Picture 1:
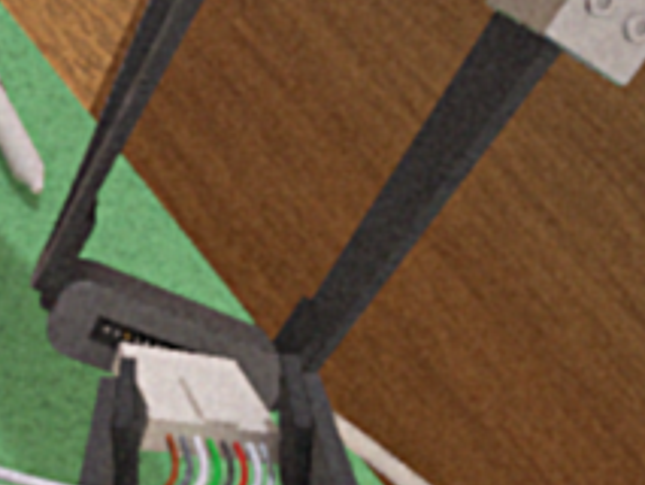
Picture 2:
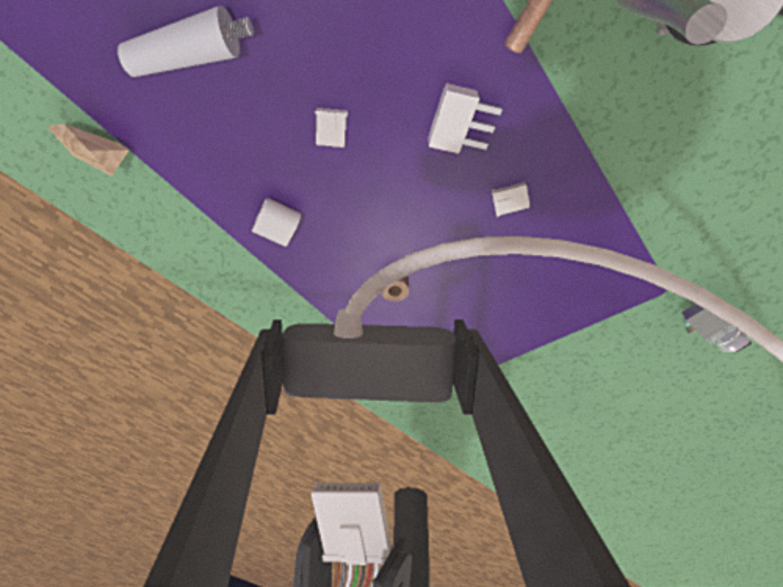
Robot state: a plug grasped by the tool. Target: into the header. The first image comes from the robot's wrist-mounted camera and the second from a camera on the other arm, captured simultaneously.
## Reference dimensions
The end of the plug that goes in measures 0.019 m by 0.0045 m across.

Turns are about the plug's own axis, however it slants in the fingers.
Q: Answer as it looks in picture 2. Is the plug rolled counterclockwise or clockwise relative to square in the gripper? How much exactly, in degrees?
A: counterclockwise, 17 degrees
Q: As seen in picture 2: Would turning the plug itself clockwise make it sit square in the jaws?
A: yes
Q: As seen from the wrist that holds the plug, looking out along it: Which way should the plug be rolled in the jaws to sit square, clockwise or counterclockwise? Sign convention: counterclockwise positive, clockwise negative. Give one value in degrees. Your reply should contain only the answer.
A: 17
